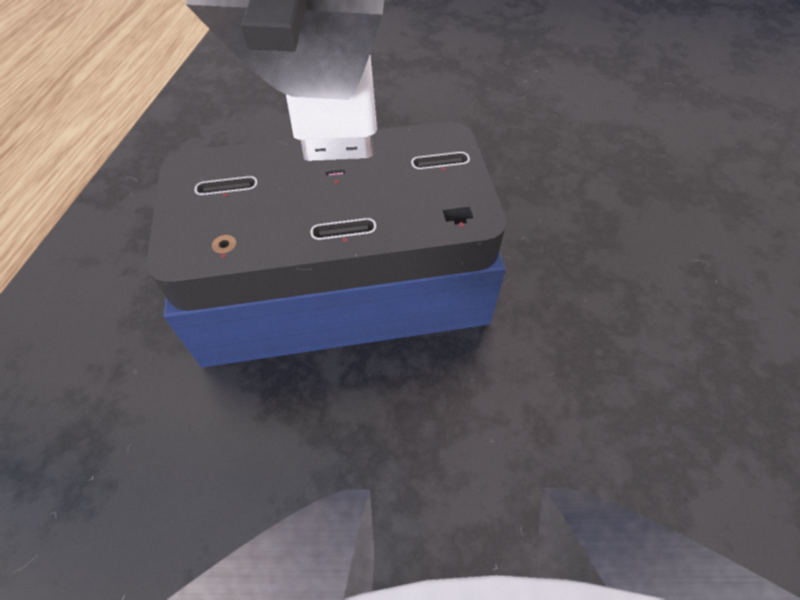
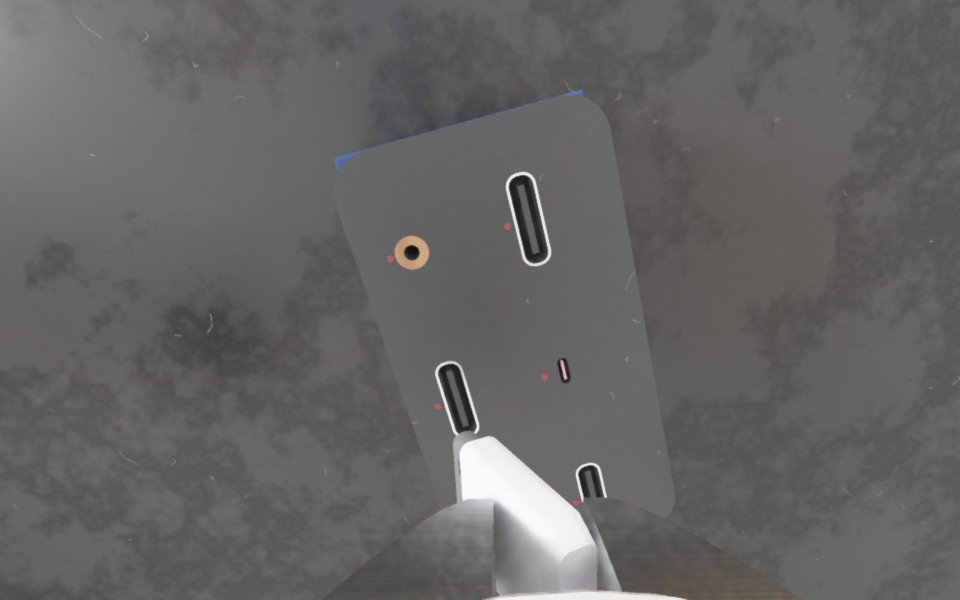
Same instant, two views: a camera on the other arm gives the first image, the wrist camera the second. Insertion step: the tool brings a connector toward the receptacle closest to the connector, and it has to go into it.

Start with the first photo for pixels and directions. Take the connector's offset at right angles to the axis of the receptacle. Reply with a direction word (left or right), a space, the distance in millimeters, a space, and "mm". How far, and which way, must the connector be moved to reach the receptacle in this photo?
left 2.0 mm

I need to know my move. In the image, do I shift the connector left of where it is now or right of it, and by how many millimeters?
Left of it, 2.0 mm

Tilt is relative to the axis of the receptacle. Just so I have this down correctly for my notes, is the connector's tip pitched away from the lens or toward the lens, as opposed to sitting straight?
Toward
